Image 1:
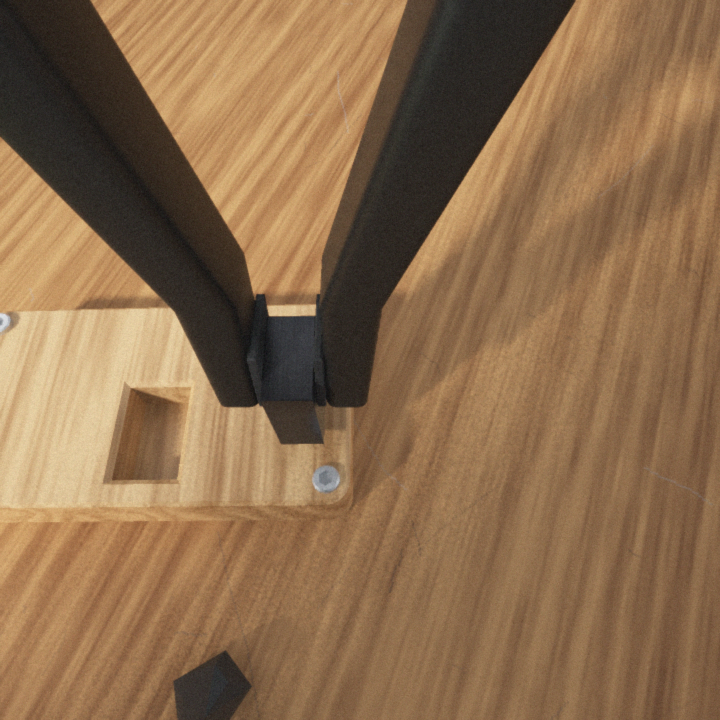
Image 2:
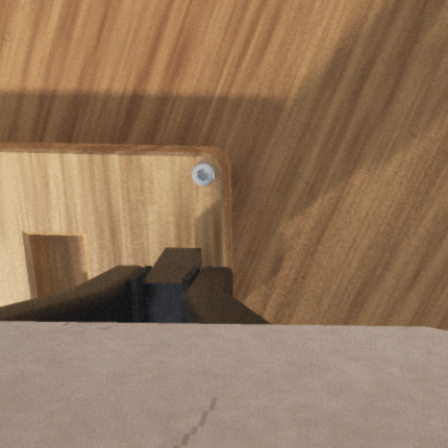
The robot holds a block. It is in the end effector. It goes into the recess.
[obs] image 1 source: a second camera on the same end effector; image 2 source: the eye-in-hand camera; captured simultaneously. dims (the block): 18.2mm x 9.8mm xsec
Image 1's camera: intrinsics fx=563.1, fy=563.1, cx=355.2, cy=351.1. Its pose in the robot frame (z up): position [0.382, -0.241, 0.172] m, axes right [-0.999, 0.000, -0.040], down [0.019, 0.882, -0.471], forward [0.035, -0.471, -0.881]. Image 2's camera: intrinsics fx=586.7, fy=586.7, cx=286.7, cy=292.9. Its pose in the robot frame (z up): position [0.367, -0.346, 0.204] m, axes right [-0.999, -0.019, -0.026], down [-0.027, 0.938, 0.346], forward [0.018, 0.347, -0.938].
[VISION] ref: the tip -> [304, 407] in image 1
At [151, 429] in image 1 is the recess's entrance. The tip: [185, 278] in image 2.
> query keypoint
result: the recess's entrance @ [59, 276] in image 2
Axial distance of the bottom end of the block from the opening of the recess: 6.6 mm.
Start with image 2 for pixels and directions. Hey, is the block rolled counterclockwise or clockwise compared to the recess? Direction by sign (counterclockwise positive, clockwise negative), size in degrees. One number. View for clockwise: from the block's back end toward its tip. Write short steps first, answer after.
Across its tip, its midline runs from [167, 278] to [202, 278]
Matched to the recess, that would run from [167, 278] to [202, 278]
So it's rolled about 0°
Answer: 0

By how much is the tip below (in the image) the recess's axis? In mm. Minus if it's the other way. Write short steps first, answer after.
Tip at [185, 278], recess at [59, 276]
Gap along the axis ≈ 6.6 mm
Pushed straight in, it lands at [189, 271]
Its miss has a component of 6.2 px toward the top of the picture
Scale that way ≈ 3.27 px/mm
Offset = 6.2 / 3.27 = 1.9 mm
Answer: -1.9

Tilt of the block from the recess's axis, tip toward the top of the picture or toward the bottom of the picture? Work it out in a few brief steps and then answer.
Tip at [185, 278]
20 mm back along its center line: [171, 306]
If it were straight, that would be at [170, 304]
The difference has a component of 2.3 px toward the bottom of the picture
At about 3.76 px/mm, that's 2.3 / 3.76 = 0.6 mm
Its back end leans asin(0.6 / 20) = 2° that way, so its tip points toward the top of the picture
Answer: up

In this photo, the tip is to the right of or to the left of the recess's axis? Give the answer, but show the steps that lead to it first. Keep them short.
Tip at [185, 278], recess at [59, 276]
Gap along the axis ≈ 6.6 mm
Pushed straight in, it lands at [189, 271]
Its miss has a component of 131.1 px right
Scale that way ≈ 3.4 px/mm
Offset = 131.1 / 3.4 = 38.6 mm
Answer: right
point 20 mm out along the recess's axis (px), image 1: [117, 397]
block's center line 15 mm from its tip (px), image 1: [296, 381]
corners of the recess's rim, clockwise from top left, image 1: [128, 385], [189, 384], [175, 477], [109, 478]
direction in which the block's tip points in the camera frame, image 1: [0.03, 0.44, 0.90]
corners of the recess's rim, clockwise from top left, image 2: [26, 235], [81, 236], [90, 315], [37, 313]
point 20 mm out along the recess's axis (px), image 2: [29, 300]
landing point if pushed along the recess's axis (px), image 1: [307, 417]
